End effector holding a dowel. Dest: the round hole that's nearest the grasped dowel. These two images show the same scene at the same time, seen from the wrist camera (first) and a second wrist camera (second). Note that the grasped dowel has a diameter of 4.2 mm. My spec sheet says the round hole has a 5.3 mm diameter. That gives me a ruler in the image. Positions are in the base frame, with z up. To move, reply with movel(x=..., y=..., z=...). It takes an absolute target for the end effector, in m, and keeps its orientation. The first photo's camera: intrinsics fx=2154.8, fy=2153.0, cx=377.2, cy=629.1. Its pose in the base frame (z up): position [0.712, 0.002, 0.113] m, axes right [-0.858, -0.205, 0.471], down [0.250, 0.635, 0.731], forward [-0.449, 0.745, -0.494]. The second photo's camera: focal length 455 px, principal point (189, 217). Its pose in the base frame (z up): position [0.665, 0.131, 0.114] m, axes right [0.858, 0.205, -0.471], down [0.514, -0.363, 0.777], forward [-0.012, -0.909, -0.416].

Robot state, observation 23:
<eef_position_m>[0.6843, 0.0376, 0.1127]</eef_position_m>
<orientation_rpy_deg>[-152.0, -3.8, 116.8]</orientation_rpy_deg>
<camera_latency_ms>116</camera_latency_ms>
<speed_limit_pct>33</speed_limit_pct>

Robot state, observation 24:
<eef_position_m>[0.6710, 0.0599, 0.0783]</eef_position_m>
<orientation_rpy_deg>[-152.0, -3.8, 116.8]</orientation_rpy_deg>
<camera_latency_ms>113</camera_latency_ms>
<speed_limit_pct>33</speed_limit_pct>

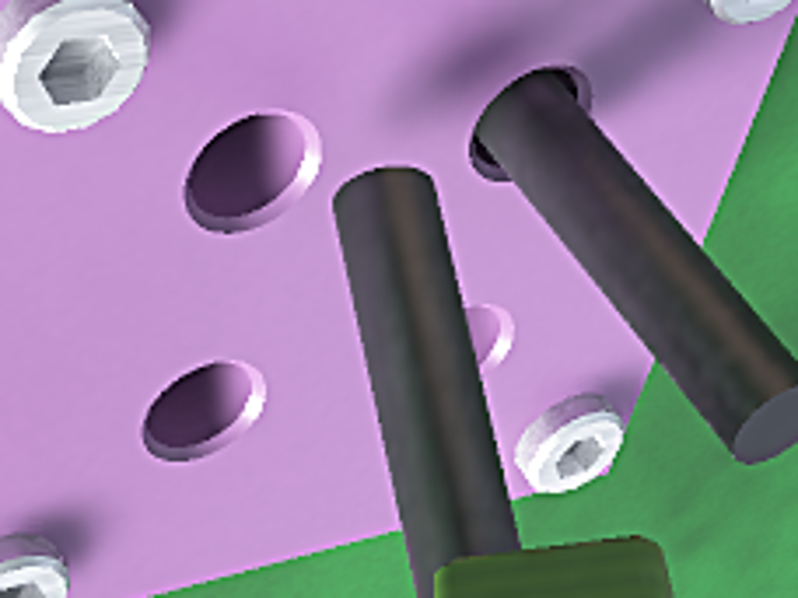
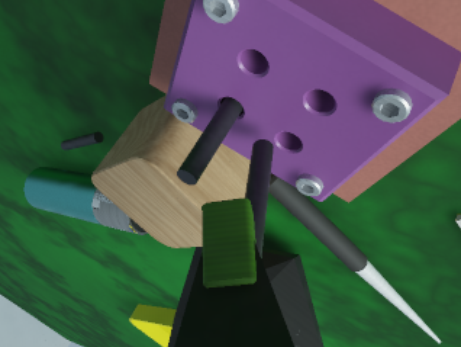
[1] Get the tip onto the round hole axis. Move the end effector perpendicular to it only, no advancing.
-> movel(x=0.6750, y=0.0608, z=0.0783)
